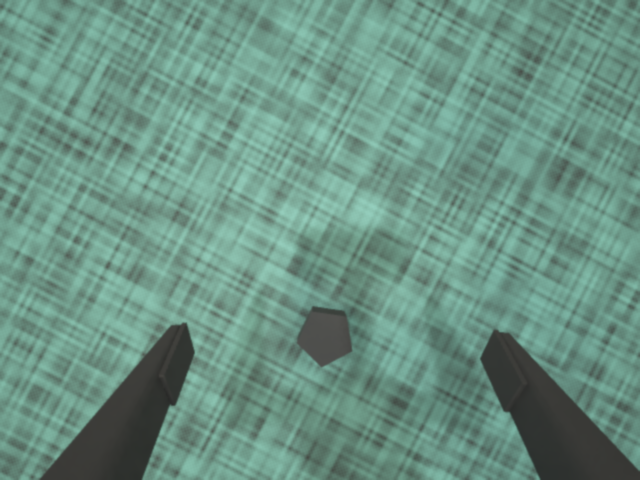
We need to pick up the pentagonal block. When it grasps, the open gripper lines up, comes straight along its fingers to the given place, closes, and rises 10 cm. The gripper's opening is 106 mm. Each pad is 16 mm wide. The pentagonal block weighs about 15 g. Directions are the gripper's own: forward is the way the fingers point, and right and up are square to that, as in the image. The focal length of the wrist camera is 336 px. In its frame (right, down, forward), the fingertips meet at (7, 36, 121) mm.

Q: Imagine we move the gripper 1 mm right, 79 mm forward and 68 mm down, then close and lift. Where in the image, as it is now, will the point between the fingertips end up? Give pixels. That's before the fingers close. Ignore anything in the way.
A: (329, 311)

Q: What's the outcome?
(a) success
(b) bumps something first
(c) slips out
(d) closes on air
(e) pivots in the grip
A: a

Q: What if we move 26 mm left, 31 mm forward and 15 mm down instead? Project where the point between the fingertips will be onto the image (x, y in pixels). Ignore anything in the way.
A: (278, 305)
